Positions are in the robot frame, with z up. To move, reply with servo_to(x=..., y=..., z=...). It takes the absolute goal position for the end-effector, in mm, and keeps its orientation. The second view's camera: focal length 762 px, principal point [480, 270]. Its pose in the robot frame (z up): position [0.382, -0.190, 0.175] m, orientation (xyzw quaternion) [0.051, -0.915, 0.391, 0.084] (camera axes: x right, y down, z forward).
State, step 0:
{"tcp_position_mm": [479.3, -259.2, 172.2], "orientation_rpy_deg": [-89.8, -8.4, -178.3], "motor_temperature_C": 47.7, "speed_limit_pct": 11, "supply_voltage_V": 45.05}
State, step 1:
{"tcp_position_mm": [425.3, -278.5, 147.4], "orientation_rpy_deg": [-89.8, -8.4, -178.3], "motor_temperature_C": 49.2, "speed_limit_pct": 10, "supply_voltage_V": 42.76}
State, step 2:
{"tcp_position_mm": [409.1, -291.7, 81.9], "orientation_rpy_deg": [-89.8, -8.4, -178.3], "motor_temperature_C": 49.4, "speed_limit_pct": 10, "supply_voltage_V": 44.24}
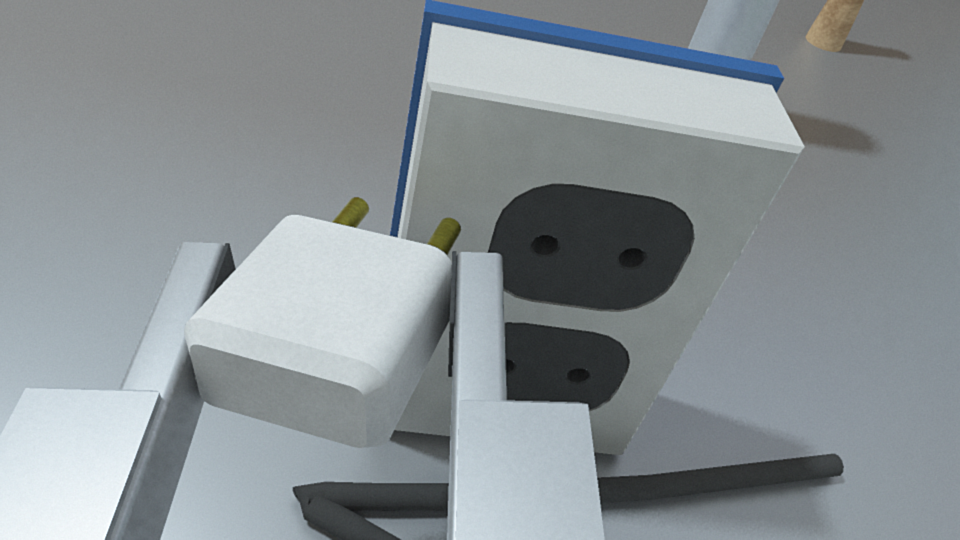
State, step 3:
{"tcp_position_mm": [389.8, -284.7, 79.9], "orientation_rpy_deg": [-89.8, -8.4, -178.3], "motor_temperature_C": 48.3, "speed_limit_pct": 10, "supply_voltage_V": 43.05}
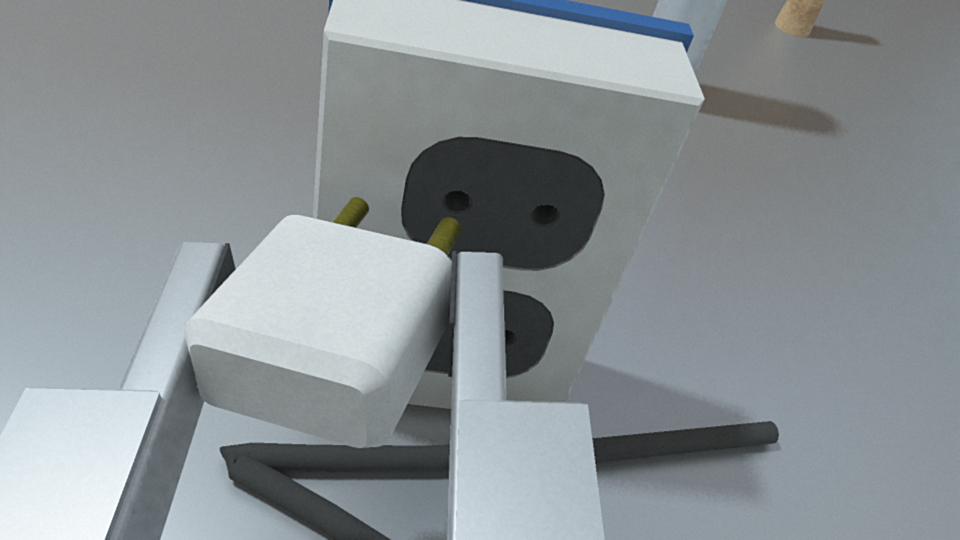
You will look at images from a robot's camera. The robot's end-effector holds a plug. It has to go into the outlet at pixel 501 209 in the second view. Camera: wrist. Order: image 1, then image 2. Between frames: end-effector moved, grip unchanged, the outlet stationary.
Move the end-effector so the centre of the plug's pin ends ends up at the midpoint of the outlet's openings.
servo_to(x=369.9, y=-296.2, z=76.4)
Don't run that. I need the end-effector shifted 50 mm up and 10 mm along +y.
servo_to(x=389.8, y=-274.7, z=129.9)
